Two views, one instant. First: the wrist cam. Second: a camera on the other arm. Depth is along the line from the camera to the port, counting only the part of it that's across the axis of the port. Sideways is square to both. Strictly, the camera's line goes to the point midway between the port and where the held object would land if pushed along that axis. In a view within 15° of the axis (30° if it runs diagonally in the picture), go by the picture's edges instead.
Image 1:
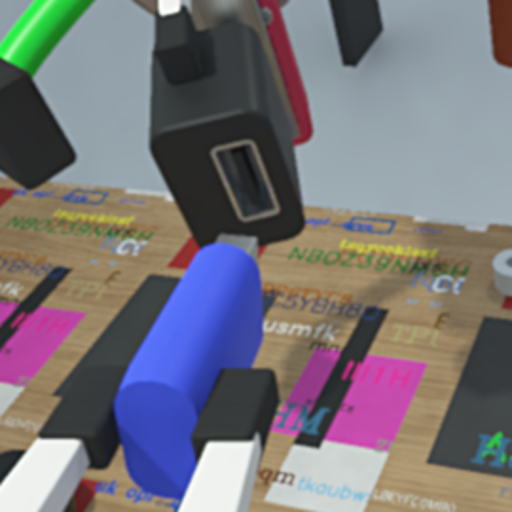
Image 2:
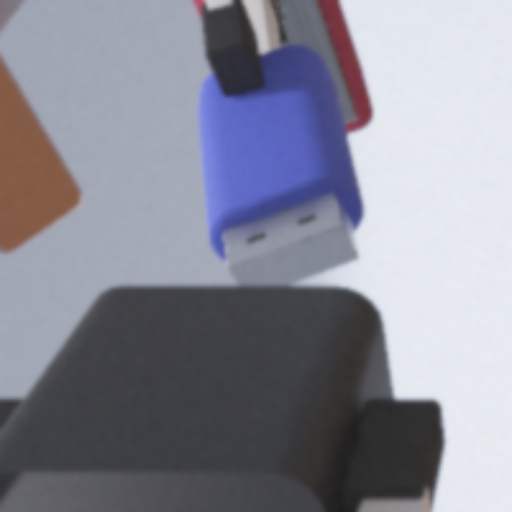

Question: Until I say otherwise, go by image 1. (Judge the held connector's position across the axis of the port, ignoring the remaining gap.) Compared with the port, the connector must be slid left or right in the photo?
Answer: Right
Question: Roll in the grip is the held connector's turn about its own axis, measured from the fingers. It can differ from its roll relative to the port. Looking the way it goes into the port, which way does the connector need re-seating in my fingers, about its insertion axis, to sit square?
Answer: Counterclockwise
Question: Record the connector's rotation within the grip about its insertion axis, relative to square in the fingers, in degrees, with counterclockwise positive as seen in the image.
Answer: -5°
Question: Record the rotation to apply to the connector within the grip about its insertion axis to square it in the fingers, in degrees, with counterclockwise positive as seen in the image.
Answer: +5°
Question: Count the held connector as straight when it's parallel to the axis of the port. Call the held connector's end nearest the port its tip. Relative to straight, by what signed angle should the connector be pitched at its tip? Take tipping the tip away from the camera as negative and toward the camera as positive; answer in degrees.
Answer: +13°
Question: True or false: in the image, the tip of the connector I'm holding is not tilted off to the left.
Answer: True
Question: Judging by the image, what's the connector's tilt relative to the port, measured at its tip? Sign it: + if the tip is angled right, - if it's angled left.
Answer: 15°
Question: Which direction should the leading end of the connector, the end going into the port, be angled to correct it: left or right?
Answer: left
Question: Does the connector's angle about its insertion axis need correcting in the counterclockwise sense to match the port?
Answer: Yes.
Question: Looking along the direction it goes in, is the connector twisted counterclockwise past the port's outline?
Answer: No.
